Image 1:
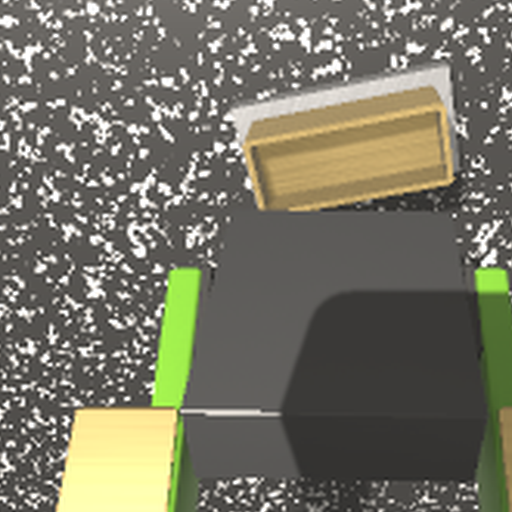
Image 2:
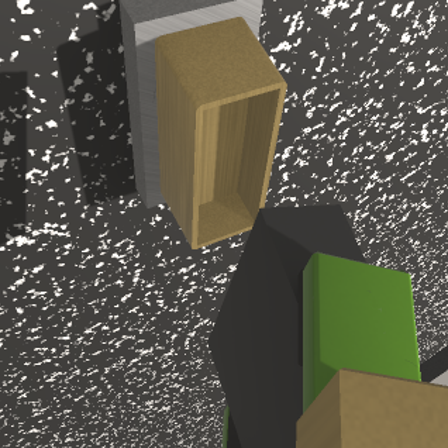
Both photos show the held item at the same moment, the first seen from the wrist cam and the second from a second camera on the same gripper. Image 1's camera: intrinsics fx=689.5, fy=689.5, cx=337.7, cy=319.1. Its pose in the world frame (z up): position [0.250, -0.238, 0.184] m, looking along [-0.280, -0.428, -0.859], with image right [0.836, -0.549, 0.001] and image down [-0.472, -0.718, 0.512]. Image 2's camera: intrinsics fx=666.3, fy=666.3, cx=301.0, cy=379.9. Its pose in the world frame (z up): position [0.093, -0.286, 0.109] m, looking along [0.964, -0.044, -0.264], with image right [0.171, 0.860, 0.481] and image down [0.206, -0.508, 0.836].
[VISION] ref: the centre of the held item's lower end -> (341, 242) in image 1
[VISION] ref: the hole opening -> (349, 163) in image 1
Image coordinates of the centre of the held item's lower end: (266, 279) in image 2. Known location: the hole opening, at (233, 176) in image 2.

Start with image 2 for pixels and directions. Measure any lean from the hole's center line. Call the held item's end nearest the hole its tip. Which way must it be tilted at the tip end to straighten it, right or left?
left
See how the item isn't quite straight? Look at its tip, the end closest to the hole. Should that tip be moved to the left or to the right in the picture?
Left
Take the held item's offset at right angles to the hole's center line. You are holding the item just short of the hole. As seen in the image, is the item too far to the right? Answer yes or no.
No
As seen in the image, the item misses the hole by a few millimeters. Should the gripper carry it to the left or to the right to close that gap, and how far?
To the right, 5.3 mm
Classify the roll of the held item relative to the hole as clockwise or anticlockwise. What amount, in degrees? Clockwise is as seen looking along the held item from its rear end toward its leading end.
11° clockwise
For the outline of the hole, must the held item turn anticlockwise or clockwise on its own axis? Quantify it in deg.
11° anticlockwise
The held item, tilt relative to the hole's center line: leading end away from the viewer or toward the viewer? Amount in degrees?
7° away
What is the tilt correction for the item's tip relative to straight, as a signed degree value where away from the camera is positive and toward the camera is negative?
-7°
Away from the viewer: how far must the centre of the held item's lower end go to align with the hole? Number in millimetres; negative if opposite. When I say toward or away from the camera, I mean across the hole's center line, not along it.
6.1
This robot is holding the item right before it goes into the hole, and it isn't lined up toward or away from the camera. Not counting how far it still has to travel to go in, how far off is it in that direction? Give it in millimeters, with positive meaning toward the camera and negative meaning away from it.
+6.1 mm
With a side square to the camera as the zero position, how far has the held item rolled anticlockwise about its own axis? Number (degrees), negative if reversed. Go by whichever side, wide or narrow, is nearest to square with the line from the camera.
-28
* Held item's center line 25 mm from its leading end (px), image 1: (338, 323)
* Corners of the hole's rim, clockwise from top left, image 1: (248, 147), (439, 109), (447, 178), (266, 212)
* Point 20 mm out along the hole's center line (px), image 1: (350, 193)
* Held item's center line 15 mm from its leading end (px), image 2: (290, 342)
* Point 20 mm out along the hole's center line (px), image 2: (276, 247)
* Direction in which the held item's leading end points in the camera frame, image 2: [-0.33, -0.87, 0.37]
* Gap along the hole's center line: 27.9 mm
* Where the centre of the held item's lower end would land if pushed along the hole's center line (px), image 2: (204, 175)
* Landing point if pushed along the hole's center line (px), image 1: (340, 194)
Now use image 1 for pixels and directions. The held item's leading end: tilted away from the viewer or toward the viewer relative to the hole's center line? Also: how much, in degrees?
11° toward
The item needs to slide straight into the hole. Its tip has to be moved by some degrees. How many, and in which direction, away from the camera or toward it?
11 degrees, away from the camera.
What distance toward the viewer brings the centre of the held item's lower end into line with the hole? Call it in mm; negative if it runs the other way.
7.7
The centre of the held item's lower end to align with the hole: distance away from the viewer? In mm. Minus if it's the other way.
-7.7
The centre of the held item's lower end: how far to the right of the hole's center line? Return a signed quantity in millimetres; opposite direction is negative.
-2.4
